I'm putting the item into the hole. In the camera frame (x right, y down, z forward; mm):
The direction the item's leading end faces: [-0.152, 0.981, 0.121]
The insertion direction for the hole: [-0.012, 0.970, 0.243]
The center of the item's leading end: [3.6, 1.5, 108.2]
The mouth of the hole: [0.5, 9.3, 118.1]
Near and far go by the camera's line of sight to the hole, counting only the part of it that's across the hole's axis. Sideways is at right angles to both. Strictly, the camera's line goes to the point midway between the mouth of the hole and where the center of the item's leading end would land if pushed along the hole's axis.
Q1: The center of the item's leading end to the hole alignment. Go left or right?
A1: left

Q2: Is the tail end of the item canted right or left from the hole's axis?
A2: right

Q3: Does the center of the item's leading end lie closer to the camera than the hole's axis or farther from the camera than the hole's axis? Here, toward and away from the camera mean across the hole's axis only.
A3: closer

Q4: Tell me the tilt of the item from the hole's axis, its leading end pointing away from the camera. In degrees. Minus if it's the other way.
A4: -7
